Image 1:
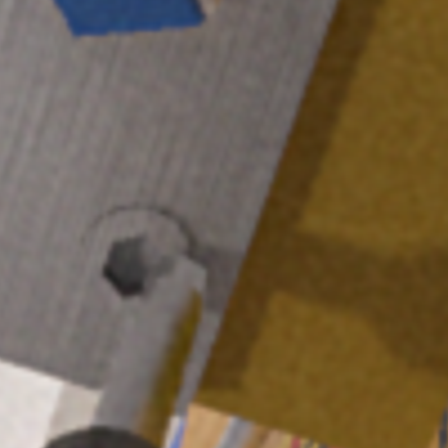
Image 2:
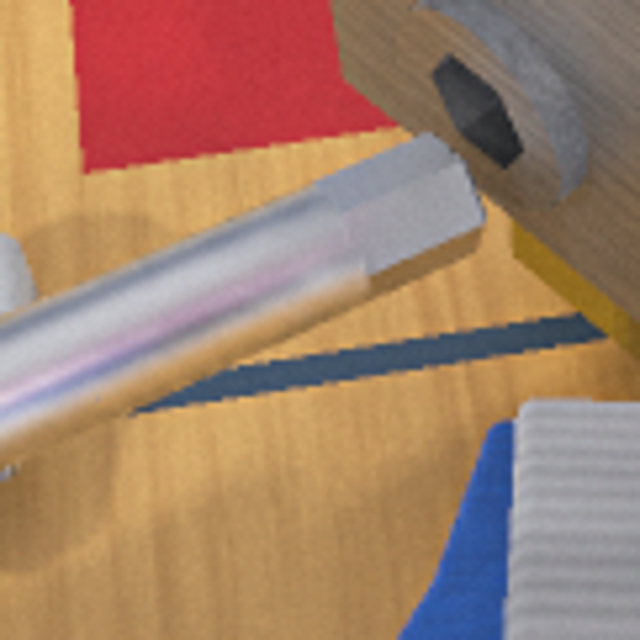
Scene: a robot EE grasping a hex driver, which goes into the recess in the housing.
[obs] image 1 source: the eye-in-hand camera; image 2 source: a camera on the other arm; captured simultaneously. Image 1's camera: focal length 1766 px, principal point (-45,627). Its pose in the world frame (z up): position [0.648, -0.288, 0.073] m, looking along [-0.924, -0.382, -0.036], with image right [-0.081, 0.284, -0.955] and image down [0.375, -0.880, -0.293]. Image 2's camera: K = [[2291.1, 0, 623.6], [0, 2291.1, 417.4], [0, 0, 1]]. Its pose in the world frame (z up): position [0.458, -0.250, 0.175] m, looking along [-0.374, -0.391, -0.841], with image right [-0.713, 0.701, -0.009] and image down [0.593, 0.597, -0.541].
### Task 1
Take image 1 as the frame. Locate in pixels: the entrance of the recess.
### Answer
(134,266)
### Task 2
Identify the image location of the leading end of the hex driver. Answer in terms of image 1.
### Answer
(178,283)
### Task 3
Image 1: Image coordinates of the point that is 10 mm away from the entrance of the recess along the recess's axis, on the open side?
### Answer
(135,280)
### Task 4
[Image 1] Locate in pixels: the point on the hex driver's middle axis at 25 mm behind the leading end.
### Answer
(155,349)
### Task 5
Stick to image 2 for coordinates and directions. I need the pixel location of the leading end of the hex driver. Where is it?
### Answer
(459,189)
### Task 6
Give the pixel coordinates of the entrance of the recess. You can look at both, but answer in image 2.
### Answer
(477,112)
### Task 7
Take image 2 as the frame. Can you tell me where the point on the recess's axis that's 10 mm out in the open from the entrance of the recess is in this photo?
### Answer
(366,193)
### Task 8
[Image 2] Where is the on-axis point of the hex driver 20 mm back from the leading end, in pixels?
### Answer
(204,303)
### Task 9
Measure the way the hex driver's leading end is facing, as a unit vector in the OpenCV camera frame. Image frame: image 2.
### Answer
[0.83, -0.42, 0.37]
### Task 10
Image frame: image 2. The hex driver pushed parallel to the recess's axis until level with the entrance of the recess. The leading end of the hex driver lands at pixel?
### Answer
(483,171)
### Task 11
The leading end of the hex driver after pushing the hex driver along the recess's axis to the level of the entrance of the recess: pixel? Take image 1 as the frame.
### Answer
(177,279)
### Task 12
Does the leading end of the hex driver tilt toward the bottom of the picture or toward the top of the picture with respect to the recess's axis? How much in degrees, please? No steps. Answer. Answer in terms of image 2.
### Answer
12.0 degrees down
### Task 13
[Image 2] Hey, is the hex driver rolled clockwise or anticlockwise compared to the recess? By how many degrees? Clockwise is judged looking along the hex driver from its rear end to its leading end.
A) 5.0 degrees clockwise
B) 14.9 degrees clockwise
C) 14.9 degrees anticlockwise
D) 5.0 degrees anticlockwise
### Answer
C
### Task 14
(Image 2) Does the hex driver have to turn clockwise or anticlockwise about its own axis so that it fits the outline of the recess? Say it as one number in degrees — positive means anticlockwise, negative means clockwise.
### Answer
-14.9
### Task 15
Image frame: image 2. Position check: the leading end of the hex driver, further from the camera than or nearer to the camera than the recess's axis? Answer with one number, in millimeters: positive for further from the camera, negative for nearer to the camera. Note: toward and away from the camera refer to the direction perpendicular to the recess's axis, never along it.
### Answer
5.3
